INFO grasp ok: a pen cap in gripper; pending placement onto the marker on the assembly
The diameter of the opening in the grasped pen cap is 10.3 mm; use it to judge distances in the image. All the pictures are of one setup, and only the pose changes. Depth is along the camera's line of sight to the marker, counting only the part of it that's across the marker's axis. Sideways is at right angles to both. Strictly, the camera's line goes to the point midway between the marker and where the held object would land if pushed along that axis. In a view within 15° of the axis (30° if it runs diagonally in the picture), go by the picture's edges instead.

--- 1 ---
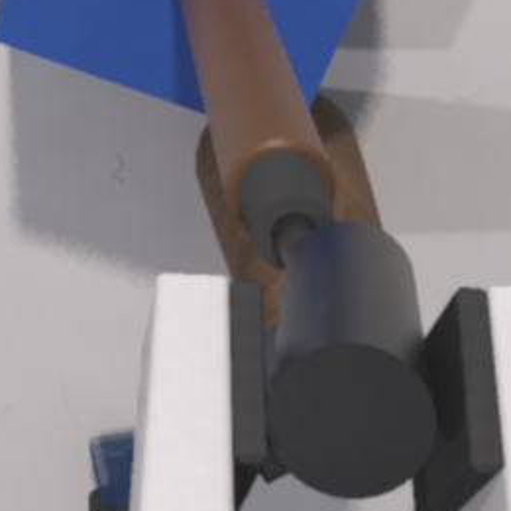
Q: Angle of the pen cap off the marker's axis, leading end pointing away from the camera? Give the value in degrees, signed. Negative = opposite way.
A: 12
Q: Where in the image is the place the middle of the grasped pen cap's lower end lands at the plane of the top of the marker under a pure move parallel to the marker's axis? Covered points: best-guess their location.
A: [340, 260]

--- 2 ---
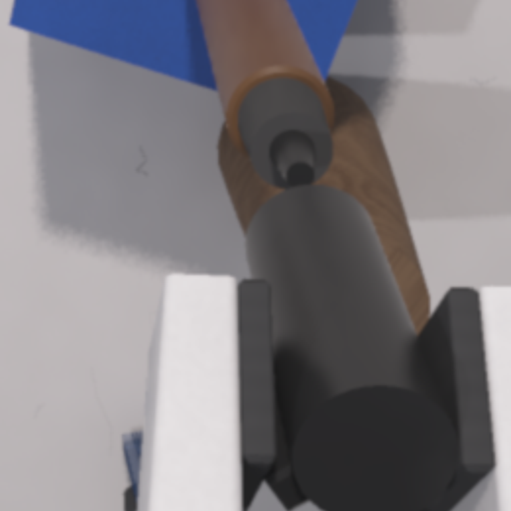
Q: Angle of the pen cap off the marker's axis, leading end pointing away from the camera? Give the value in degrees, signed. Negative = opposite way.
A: -4
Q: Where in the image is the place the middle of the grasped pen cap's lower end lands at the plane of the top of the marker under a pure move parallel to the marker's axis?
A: [296, 201]

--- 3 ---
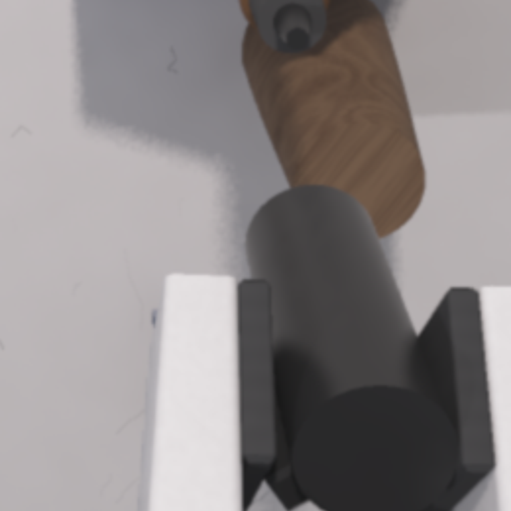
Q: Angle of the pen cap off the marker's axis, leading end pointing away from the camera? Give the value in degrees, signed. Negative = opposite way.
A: -2
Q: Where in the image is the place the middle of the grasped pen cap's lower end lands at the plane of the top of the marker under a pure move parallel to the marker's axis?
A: [269, 70]

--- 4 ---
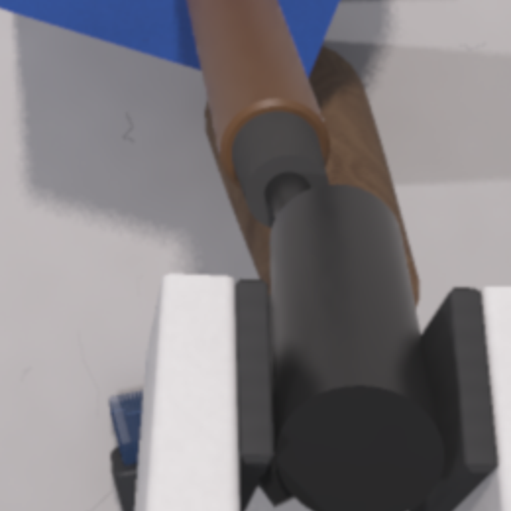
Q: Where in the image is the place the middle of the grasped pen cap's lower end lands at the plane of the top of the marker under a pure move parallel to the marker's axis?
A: [325, 214]
